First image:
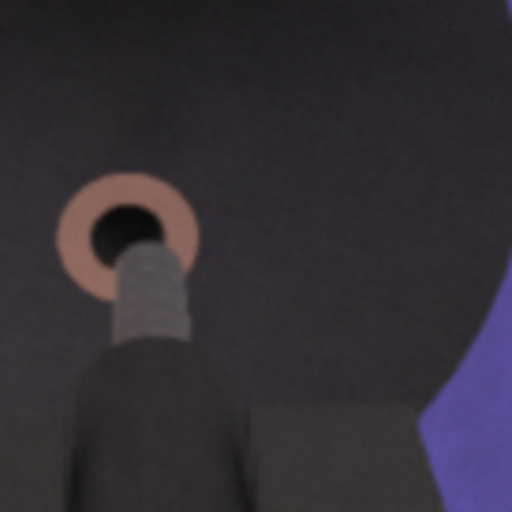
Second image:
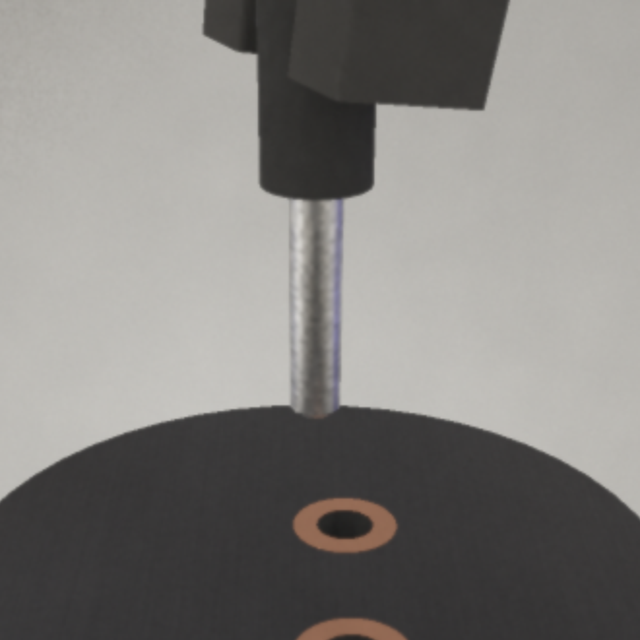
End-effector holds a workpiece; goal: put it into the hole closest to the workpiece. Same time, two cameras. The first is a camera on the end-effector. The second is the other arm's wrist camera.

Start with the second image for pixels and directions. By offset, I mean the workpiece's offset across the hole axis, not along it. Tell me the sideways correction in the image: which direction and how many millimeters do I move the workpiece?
Right, 3 mm
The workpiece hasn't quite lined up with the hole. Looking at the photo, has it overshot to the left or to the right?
It has overshot to the left.
